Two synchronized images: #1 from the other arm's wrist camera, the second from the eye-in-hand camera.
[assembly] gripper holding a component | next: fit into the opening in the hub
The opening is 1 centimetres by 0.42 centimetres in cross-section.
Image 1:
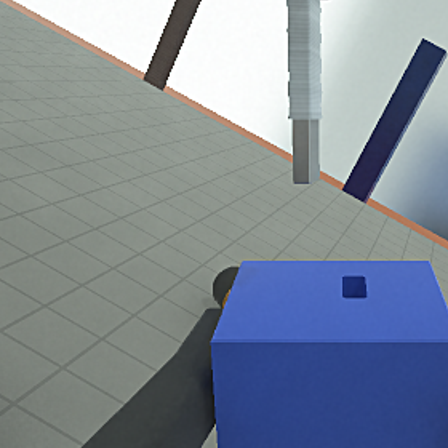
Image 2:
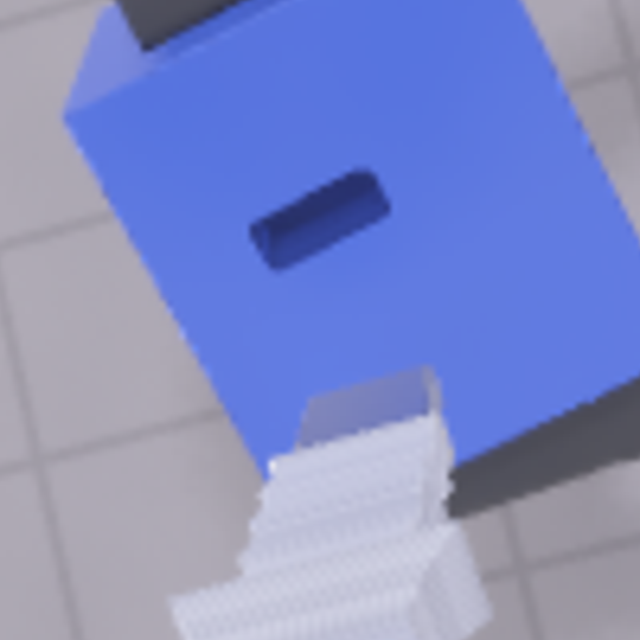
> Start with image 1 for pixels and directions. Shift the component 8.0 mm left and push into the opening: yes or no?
No. That move goes the wrong way. Swing the component's rear end 7.9° toward the camera, pivoting on its tip. Twist it 8.2° counterclockwise, as seen from its rear end. Shift the component 8.0 mm right. Then push it straight in.
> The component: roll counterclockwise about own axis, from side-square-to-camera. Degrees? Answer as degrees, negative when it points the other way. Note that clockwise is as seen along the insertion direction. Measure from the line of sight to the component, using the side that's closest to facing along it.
-10.9
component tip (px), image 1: (306,181)
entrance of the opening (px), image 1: (354,286)
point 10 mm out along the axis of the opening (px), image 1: (354,232)
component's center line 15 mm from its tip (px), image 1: (305,88)
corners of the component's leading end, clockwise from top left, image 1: (293,183), (303,178), (319,178), (310,183)
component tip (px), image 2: (376,399)
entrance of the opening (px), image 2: (319,220)
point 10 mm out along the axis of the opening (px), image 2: (321,257)
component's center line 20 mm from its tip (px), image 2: (346,529)
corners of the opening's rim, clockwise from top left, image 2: (244,226), (368,163), (395,214), (271,276)
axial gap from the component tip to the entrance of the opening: 18.9 mm
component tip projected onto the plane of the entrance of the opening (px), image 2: (367,316)
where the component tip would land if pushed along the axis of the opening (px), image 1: (308,286)
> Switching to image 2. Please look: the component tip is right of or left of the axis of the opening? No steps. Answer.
right
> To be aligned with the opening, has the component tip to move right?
no
